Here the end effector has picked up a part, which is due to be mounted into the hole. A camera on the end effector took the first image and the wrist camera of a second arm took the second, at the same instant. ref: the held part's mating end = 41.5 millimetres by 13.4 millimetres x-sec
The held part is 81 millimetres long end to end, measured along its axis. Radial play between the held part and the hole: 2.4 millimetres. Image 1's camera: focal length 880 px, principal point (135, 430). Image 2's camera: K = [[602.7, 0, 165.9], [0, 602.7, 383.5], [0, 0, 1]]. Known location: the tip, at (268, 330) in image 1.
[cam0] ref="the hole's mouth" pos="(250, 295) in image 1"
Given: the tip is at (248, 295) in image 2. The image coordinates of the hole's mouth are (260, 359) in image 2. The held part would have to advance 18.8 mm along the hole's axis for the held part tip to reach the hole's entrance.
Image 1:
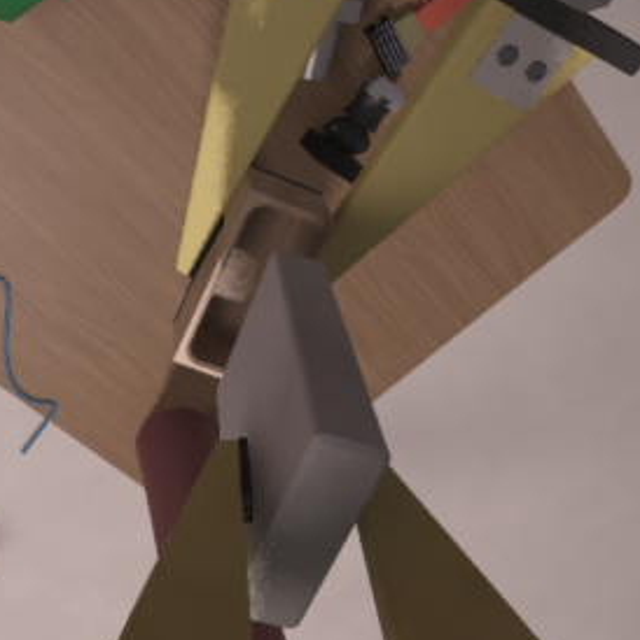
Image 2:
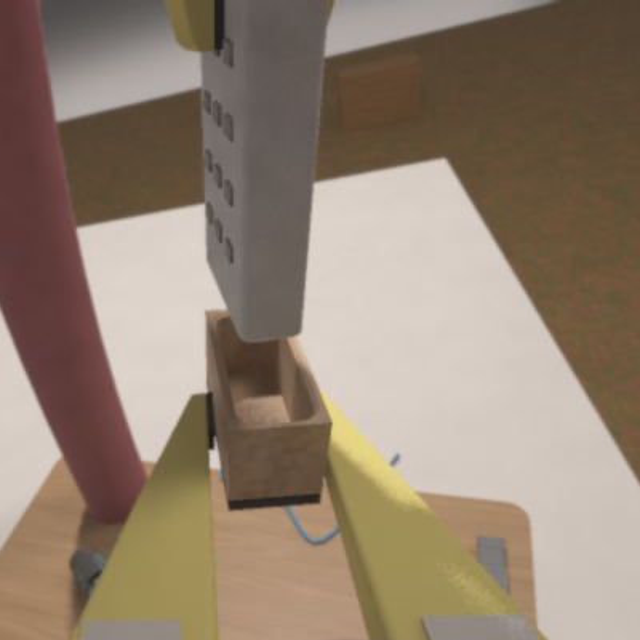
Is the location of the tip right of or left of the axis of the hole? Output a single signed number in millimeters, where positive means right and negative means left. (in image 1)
+2.8
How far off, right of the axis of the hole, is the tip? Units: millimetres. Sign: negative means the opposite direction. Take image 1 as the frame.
+2.8
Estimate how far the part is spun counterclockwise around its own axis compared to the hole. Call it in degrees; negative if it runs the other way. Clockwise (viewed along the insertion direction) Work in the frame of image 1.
+4
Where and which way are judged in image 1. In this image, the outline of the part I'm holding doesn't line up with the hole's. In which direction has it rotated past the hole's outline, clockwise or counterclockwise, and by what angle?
Counterclockwise, 4°.
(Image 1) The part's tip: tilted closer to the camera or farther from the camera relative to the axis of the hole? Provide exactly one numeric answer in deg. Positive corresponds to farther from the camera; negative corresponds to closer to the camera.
-1
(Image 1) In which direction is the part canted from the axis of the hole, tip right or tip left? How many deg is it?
0°
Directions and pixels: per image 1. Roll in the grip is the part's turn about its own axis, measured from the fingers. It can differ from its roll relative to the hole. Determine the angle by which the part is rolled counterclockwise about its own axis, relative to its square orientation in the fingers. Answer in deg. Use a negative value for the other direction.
-20
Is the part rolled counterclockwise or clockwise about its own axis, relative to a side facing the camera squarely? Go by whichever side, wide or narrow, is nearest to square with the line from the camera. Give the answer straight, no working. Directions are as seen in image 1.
Clockwise
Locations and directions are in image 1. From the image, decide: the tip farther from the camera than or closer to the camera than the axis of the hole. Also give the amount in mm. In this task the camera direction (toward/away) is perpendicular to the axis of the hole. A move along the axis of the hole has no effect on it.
2.1 mm farther
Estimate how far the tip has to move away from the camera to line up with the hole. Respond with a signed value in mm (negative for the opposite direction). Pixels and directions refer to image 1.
-2.1
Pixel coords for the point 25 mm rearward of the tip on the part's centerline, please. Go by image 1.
(277, 380)
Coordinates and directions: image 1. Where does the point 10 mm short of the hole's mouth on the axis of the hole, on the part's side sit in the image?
(252, 310)
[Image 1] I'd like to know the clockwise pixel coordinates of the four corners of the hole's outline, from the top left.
(255, 201), (322, 228), (245, 378), (184, 356)
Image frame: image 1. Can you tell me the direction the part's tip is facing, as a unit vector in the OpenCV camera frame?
[0.05, -0.54, 0.84]
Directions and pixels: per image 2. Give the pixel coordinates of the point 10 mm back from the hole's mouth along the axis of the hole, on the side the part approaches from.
(262, 326)
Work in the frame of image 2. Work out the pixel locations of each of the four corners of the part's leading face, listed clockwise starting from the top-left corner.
(210, 262), (251, 258), (296, 336), (245, 343)
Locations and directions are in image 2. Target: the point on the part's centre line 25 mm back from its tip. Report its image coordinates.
(251, 191)
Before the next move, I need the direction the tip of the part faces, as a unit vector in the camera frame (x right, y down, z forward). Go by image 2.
[0.07, 0.80, 0.60]
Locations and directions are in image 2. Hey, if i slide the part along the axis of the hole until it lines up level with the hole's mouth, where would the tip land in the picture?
(246, 360)
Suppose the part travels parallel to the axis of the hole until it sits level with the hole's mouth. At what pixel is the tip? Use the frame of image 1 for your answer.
(262, 300)
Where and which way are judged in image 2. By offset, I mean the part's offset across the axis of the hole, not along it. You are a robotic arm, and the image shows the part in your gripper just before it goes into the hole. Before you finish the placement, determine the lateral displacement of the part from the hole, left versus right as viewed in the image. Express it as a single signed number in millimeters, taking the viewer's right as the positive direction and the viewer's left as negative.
-3.5 mm
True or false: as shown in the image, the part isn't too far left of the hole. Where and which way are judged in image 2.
False
